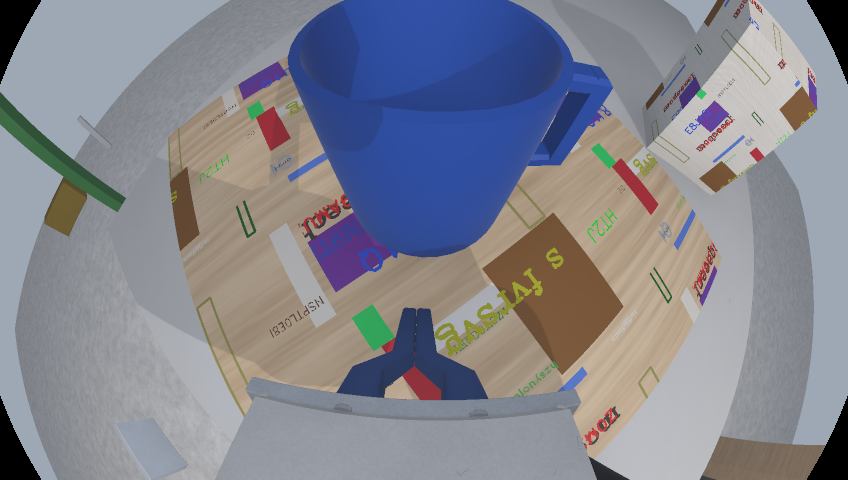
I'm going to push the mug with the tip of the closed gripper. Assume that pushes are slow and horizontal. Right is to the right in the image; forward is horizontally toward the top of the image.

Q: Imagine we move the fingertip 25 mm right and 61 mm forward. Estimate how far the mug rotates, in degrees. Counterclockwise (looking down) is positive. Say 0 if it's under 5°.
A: 16
